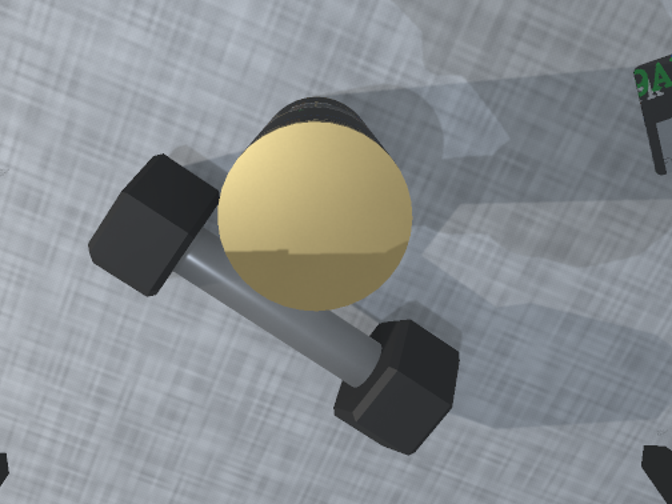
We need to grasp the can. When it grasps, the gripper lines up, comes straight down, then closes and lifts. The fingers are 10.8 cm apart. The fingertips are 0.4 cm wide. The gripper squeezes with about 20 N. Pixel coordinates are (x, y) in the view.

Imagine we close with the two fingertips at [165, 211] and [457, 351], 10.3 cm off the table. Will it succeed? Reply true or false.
false
